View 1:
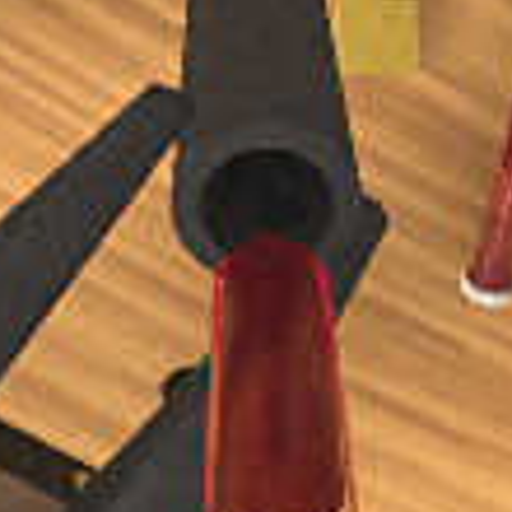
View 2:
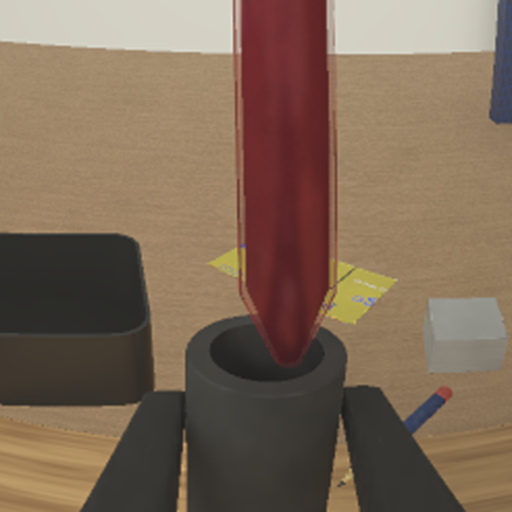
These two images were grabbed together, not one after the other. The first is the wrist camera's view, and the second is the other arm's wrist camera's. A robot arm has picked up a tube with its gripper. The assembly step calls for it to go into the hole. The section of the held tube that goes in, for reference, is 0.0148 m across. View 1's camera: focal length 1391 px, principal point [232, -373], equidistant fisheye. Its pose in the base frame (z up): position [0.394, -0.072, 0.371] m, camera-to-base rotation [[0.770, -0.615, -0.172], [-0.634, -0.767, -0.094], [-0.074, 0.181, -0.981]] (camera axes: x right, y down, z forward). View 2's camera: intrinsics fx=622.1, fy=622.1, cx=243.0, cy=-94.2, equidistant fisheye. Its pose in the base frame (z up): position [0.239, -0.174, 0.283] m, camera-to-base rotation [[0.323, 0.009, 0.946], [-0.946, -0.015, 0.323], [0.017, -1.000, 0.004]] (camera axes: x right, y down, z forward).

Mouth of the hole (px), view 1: [266, 207]
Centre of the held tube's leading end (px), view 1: [267, 245]
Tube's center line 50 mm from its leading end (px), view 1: [278, 441]
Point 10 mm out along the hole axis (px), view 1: [268, 244]
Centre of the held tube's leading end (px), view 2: [288, 362]
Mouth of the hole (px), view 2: [266, 350]
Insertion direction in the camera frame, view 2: [-0.03, 0.99, -0.12]
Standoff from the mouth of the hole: 0.8 mm
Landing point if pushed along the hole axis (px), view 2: [288, 365]
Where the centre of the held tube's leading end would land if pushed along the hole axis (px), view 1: [267, 242]

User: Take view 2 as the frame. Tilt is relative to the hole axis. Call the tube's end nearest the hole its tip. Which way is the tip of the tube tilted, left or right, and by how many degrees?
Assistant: Right, 3 degrees

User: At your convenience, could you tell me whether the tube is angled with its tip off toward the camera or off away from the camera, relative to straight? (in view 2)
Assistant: Toward

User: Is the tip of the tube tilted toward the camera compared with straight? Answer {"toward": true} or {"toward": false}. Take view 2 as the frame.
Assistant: {"toward": true}

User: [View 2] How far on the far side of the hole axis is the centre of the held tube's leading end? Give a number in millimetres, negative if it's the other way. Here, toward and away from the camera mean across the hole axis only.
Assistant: -4.4

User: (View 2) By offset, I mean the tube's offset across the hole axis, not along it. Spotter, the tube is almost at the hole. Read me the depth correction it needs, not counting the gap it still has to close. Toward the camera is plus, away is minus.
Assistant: -4.4 mm

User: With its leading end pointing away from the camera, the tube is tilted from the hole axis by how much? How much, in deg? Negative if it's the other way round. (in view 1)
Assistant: 5

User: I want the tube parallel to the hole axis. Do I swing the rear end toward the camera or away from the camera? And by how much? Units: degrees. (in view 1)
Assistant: Away, 5°
